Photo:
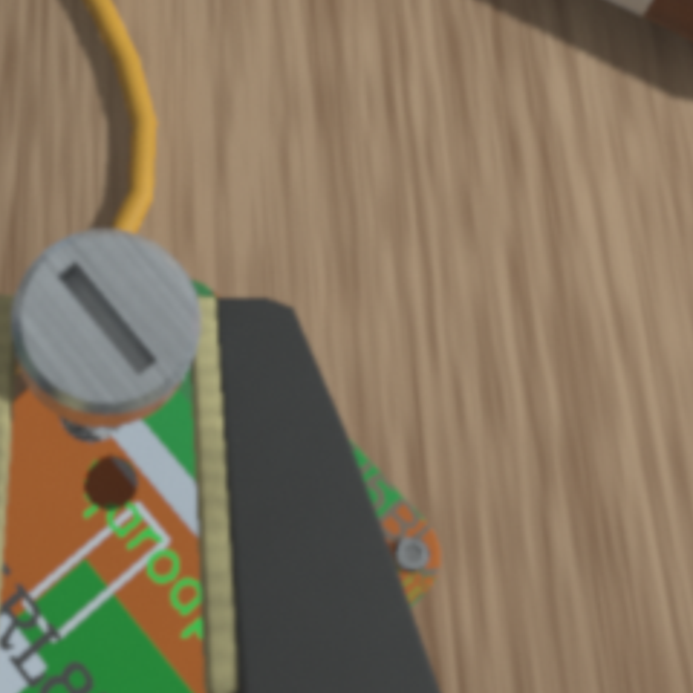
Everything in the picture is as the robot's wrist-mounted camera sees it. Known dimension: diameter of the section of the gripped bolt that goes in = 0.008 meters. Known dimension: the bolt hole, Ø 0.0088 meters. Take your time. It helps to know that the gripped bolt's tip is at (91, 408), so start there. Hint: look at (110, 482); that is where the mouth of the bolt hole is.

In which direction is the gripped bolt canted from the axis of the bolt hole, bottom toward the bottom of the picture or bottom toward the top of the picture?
Up
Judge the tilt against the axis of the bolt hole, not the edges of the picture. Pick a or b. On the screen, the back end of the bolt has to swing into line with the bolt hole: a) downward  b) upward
b
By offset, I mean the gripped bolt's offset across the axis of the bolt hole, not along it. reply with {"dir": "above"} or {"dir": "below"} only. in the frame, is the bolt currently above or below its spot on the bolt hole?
{"dir": "below"}
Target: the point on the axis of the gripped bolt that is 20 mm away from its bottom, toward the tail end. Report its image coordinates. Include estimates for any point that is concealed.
(96, 378)
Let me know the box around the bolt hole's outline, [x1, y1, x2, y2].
[83, 455, 137, 510]
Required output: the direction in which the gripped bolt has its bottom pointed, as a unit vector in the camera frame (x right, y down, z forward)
[-0.05, 0.31, 0.95]
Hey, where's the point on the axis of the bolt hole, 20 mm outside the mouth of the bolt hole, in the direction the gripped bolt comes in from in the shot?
(102, 456)
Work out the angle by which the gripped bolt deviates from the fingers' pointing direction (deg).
65.1
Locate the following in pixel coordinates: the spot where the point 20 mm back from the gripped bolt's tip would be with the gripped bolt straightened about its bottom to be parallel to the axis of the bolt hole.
(77, 360)
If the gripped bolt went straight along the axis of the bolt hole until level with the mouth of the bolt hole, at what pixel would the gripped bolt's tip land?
(121, 506)
